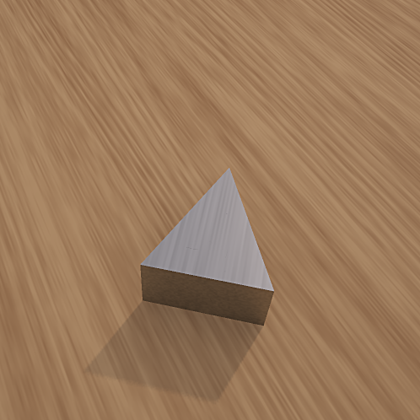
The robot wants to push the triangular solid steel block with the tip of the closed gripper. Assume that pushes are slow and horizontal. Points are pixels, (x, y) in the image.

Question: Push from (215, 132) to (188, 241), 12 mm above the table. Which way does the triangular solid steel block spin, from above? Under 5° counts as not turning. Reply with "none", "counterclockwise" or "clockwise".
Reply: none
